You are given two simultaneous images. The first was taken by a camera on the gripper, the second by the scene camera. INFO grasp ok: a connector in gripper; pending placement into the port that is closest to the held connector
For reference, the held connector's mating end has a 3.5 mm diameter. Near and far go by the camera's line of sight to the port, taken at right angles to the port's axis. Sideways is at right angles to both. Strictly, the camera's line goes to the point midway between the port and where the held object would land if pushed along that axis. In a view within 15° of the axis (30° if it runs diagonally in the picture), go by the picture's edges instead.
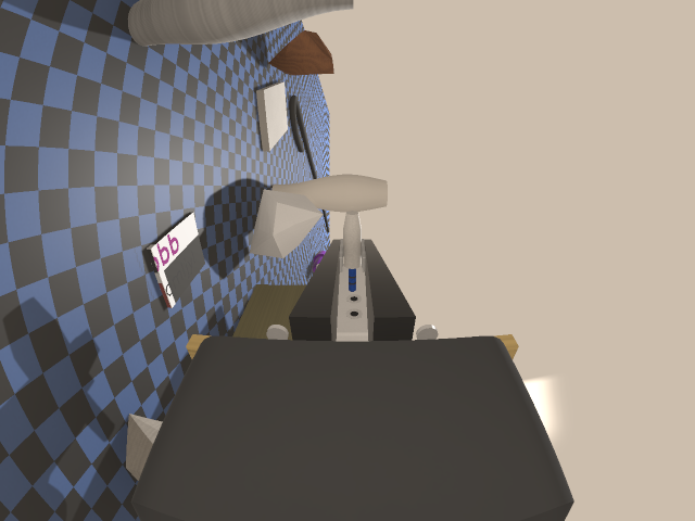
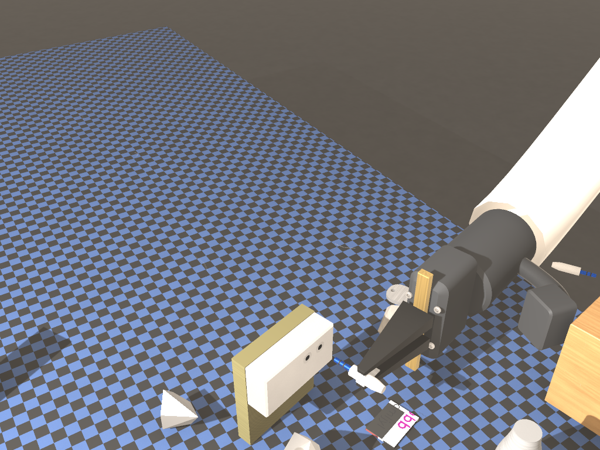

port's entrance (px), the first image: (354, 313)
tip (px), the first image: (352, 290)
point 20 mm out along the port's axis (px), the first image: (354, 279)
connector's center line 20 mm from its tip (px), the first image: (352, 252)
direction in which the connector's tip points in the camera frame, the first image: [0.00, 0.88, 0.48]
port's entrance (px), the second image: (319, 347)
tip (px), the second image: (334, 359)
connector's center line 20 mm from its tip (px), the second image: (359, 374)
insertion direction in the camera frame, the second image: [-0.75, -0.38, 0.54]
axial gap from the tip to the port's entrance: 13 mm
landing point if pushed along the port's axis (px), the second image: (318, 348)
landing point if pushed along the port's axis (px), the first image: (352, 312)
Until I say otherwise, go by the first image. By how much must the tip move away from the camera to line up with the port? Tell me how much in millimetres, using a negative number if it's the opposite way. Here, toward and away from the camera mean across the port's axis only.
-1
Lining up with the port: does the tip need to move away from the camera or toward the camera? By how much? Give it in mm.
1 mm toward
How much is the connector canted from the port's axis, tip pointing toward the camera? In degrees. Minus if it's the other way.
0
